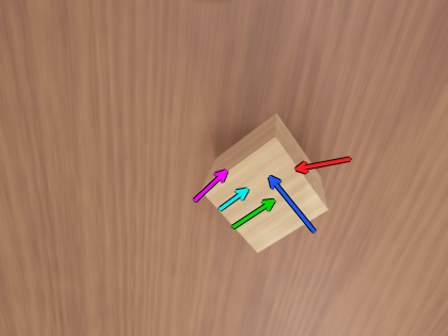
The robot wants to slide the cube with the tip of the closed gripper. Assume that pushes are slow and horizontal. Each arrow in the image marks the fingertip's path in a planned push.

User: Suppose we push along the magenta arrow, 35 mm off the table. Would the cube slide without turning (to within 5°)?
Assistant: No.
